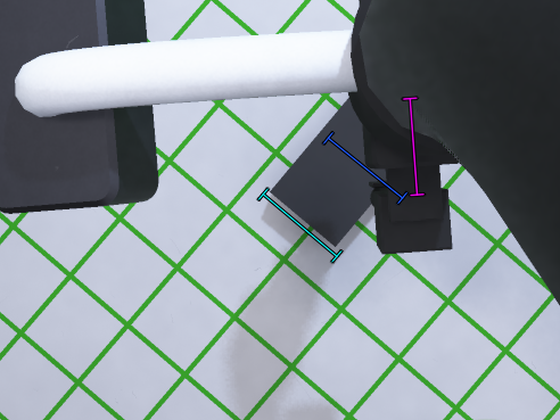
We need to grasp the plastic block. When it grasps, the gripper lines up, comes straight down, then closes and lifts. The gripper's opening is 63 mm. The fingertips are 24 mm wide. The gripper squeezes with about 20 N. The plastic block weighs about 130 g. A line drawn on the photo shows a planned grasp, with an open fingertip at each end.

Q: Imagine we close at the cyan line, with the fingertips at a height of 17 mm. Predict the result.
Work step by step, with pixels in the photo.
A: Open fingertips: [263, 194] and [336, 256]
Way in: clear.
The fingers overlap it by 13 mm from their tips.
Width at the pads: 54 mm
Once gripped, the pads press on it head-on.
Weight: about 130 g
Center of mass: [345, 167], 42 mm horizontally from the middle of where it's gripped
The pads can hold that.
Answer: It's held firmly, and lifts cleanly.
